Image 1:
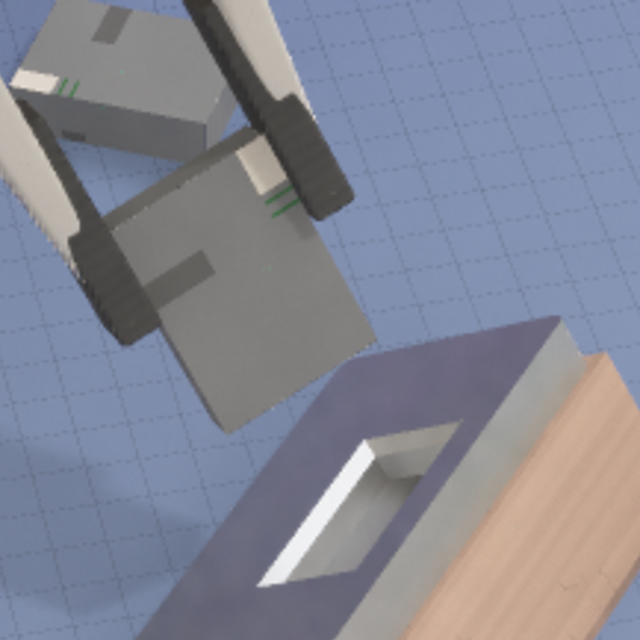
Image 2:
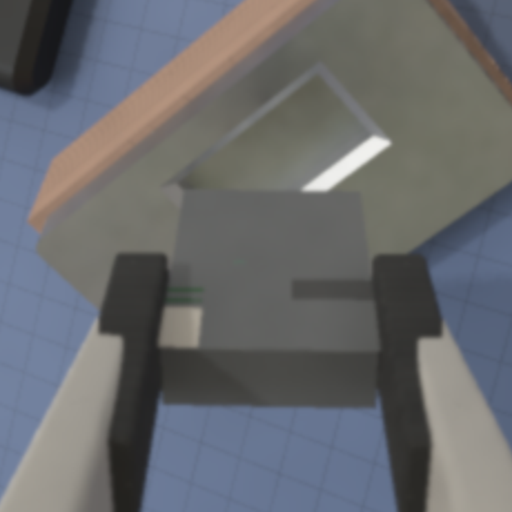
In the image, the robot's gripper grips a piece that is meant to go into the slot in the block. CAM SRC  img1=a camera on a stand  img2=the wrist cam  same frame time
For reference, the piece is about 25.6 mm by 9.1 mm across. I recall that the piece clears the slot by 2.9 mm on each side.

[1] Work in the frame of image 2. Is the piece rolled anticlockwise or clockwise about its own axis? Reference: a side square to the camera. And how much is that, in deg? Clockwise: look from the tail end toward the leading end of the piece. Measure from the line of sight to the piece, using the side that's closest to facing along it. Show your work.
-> Across its leading end, its midline runs from [185, 214] to [359, 216]
Square to the camera, that would run from [185, 213] to [359, 217]
So it's rolled about 1° anticlockwise
Final answer: 1 deg anticlockwise

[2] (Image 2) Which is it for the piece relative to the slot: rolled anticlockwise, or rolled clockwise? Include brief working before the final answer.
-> Across its leading end, its midline runs from [185, 214] to [359, 216]
Matched to the slot, that would run from [207, 260] to [340, 168]
So it's rolled about 40° clockwise
Final answer: Clockwise

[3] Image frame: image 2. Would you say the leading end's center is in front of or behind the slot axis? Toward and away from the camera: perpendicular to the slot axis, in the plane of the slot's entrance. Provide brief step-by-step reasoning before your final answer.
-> Image 2: leading end at [272, 215], slot at [273, 165]
Image 1: leading end at [295, 382], slot at [360, 503]
Let g be the gap along the axis, d the offset away from image 2's camera, and s the offset to the right in image 2
s ≈ -0.6 mm
In image 2 it looks 7.4 mm out along the axis: 0.44 g + 0.9 d = 7.4
In image 1 it looks 19.8 mm out along the axis: 0.91 g + 0.4 d - 0.06 s = 19.8
Solving: g = 23.1 mm, d = -3.1 mm
Final answer: In front

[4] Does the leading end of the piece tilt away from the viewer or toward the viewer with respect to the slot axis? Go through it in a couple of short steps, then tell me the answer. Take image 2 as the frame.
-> If it were straight, the piece would be seen about 29° from end-on
It's seen about 33° from end-on
Its tail end leans 33 - 29 = 4° away from the viewer, so its leading end points toward the viewer
Final answer: Toward

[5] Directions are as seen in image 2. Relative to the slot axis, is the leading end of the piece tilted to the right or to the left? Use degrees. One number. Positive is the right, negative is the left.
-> 2
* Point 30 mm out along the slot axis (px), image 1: [261, 340]
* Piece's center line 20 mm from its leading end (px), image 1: [228, 265]
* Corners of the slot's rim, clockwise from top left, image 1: [368, 446], [446, 431], [351, 563], [273, 576]
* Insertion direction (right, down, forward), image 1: [0.51, 0.73, 0.46]
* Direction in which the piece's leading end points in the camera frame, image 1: [0.50, 0.77, 0.39]
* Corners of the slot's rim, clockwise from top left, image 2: [175, 188], [318, 77], [374, 141], [232, 246]
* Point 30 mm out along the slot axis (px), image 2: [278, 258]
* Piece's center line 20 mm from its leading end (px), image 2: [270, 300]
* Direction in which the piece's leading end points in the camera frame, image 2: [0.03, -0.50, 0.87]
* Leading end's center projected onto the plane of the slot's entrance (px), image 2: [269, 149]
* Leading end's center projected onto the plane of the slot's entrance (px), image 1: [370, 506]

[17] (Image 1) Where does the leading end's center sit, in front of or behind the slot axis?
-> In front

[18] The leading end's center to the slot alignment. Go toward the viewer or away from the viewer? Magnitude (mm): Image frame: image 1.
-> 2.9 mm away

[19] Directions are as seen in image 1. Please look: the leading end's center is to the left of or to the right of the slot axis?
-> Right

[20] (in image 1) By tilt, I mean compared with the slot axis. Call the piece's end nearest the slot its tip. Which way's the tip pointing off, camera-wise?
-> Toward the camera.
